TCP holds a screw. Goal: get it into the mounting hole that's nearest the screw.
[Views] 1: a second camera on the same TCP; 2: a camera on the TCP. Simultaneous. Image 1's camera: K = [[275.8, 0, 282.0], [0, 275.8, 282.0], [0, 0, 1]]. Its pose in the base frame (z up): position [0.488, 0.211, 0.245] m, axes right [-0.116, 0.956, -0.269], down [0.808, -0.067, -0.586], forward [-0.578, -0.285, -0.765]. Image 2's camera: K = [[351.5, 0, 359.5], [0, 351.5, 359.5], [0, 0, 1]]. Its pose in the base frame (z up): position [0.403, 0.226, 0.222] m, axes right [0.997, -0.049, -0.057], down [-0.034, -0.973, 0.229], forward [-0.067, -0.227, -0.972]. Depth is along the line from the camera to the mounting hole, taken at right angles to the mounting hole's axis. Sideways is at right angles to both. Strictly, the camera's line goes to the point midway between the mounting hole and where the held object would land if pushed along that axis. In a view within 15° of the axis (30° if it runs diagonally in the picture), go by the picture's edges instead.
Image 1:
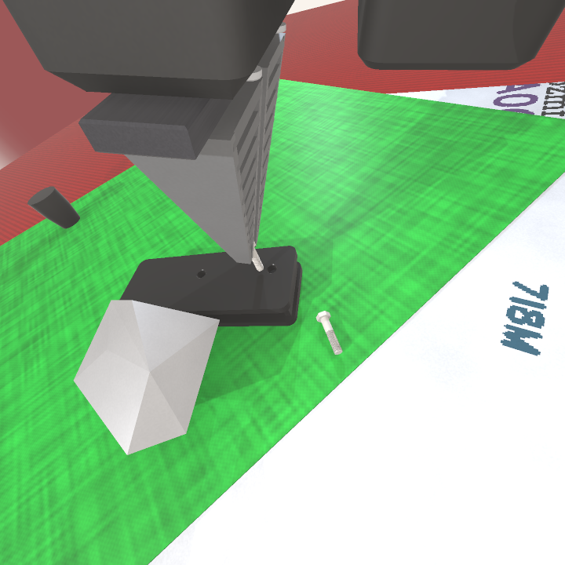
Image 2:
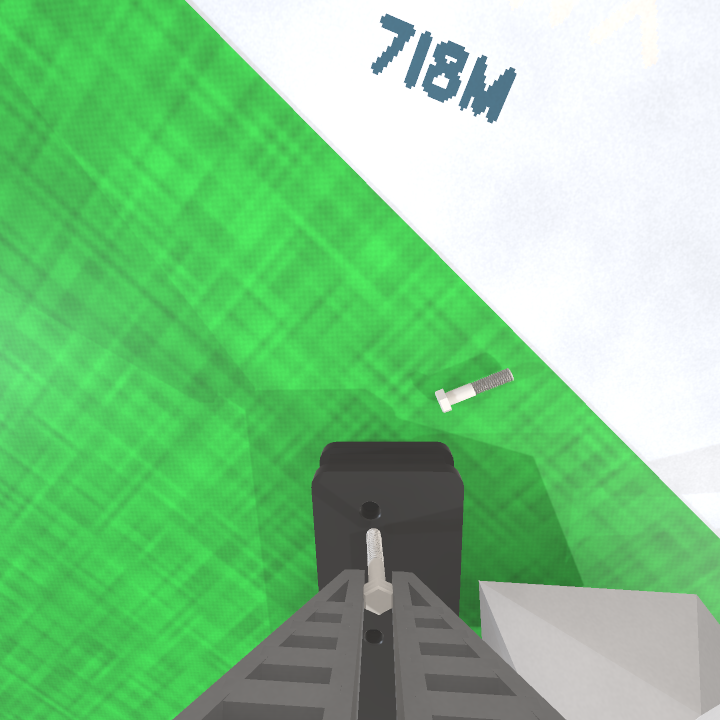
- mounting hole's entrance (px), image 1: (271, 268)
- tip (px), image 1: (260, 268)
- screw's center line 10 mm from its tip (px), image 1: (254, 256)
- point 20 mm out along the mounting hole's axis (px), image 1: (259, 242)
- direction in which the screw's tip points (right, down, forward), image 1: [0.22, 0.53, 0.82]
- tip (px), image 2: (373, 534)
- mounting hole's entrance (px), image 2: (370, 511)
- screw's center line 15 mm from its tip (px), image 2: (376, 577)
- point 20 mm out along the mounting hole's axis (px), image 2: (367, 570)
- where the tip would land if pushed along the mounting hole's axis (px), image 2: (373, 529)
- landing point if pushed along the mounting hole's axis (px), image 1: (261, 270)

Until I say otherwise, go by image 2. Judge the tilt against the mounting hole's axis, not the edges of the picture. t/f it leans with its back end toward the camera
true

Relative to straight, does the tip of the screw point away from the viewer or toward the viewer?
away

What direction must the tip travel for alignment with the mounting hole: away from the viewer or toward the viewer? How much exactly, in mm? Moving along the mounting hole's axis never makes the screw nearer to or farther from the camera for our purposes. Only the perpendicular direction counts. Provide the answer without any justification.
5.6 mm toward

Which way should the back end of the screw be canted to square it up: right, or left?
It should be canted left.

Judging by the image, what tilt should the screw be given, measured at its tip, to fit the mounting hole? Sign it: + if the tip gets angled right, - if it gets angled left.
4°
